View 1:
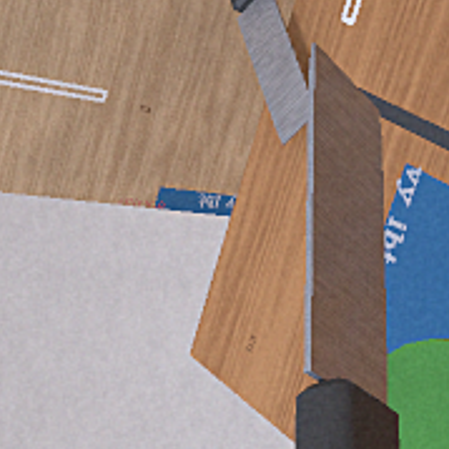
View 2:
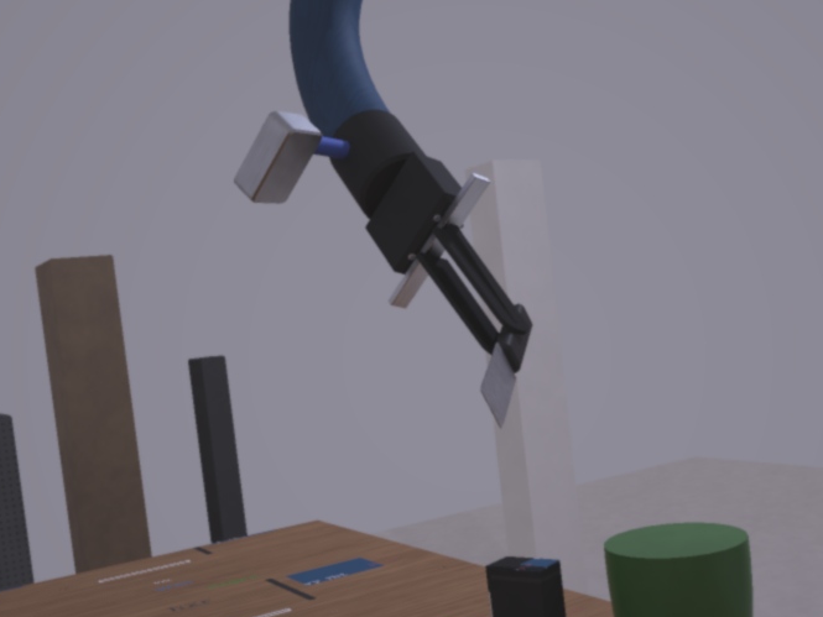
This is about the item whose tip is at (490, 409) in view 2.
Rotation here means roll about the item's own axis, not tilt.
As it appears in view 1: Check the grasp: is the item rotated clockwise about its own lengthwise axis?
no
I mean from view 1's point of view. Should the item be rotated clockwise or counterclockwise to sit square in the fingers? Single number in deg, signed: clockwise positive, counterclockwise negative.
30
